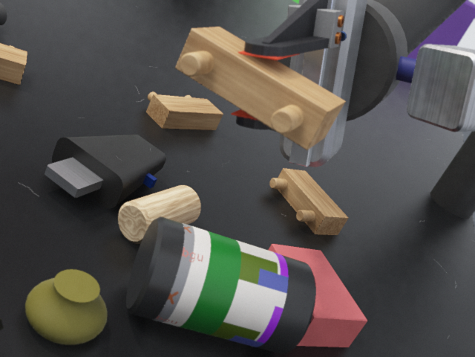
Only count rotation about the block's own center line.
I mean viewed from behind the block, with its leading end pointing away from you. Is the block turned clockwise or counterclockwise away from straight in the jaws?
counterclockwise

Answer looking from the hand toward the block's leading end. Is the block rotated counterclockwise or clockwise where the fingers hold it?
counterclockwise

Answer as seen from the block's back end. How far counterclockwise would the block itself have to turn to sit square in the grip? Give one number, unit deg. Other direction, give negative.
-20
